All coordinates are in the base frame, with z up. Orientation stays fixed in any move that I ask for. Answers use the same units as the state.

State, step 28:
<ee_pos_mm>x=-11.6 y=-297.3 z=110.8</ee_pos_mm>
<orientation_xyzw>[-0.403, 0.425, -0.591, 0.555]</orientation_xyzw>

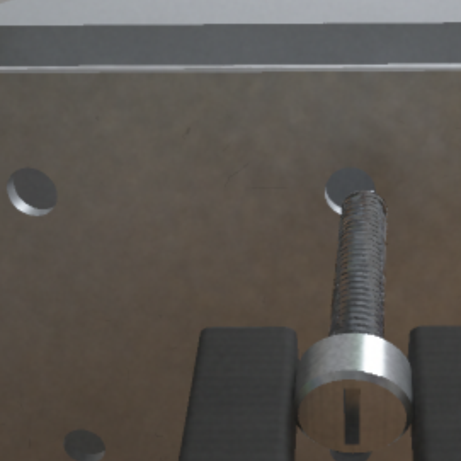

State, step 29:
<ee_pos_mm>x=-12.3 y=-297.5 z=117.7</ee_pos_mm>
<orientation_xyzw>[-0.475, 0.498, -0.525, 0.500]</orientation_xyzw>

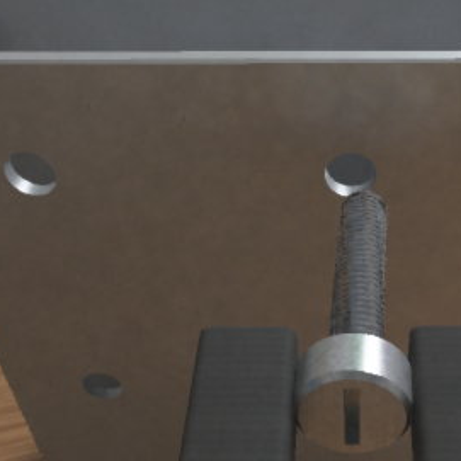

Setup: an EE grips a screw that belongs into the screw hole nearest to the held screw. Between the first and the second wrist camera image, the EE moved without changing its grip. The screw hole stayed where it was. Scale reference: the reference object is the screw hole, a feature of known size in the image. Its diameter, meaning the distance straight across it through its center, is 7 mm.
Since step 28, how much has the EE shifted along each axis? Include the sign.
x=-0.7 y=-0.2 z=6.9
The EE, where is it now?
x=-12.3 y=-297.5 z=117.7
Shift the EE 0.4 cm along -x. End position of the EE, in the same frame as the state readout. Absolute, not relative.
x=-16.3 y=-297.5 z=117.7
